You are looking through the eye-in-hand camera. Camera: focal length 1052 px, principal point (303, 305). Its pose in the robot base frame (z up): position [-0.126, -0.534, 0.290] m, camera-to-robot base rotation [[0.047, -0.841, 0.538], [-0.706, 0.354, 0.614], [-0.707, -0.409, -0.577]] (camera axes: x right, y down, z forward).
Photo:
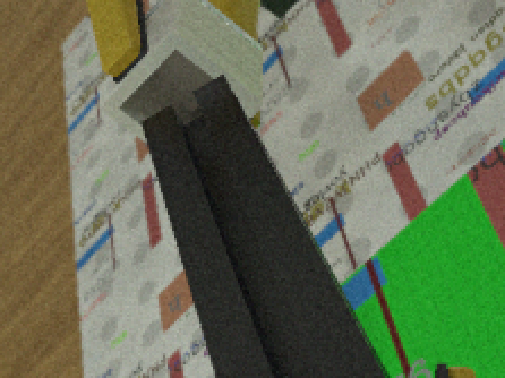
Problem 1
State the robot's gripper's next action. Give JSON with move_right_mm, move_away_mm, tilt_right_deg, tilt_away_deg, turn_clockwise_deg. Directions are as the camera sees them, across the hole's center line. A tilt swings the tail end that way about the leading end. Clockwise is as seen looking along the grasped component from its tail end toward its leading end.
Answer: {"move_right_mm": -5.6, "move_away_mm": 2.3, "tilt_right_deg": -10, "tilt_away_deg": 14, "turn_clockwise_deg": -21}

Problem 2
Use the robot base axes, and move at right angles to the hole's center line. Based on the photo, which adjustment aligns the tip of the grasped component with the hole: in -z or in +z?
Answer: +z

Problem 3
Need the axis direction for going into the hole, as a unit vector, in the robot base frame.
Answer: [0.97, 0.22, -0.12]

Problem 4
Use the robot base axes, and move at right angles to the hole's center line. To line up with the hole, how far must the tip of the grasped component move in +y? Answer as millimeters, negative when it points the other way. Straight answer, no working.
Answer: 5.1

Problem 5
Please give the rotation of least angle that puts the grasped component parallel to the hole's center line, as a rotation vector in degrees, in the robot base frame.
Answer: [-2, 0, -17]

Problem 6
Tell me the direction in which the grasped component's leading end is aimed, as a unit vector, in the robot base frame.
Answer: [0.86, 0.50, -0.11]

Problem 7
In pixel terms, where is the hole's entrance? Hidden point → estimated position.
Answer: (182, 106)

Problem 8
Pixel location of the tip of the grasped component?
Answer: (205, 136)

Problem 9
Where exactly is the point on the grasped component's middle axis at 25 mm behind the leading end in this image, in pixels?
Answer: (225, 183)

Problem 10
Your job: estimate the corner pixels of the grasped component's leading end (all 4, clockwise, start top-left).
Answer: (140, 122), (223, 73), (267, 149), (188, 195)

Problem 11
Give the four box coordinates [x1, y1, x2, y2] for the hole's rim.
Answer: [118, 49, 246, 159]

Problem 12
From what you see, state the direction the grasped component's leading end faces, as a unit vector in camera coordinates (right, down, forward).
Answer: [-0.23, -0.50, 0.83]

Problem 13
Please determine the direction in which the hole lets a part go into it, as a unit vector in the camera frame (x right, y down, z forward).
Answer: [-0.03, -0.68, 0.73]

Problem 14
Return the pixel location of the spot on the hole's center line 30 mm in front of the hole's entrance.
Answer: (173, 186)

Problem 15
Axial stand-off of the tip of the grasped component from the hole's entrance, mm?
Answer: 14.2 mm

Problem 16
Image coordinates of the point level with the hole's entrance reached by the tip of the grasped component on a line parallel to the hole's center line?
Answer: (208, 100)

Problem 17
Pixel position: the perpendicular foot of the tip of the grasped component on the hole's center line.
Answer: (178, 142)

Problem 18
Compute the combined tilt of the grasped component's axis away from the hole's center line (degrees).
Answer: 17
